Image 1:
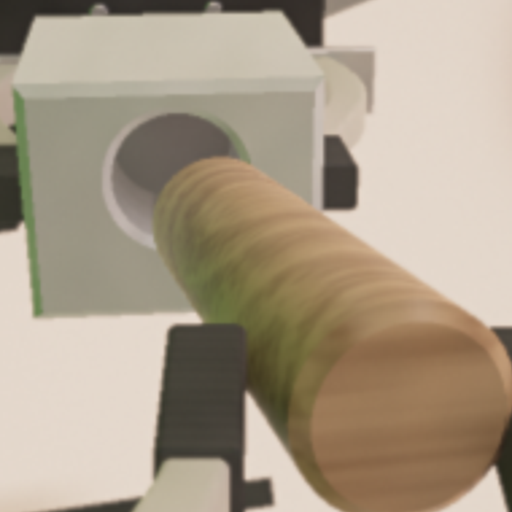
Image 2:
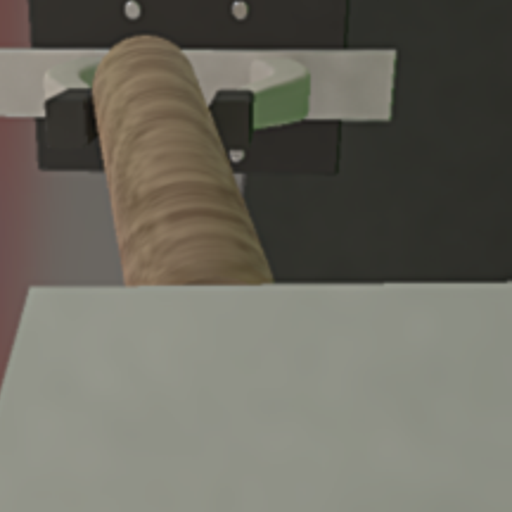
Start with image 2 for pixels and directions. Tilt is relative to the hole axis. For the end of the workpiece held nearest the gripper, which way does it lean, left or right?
left
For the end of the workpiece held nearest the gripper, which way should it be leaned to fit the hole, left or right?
right
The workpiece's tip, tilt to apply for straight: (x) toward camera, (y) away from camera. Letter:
x
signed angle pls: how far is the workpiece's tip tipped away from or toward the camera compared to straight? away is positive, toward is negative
+9°
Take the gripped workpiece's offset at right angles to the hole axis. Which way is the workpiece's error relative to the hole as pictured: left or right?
Left
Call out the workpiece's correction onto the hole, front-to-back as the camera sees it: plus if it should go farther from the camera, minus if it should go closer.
+1 mm
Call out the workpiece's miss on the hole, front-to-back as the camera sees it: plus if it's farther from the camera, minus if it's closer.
-1 mm
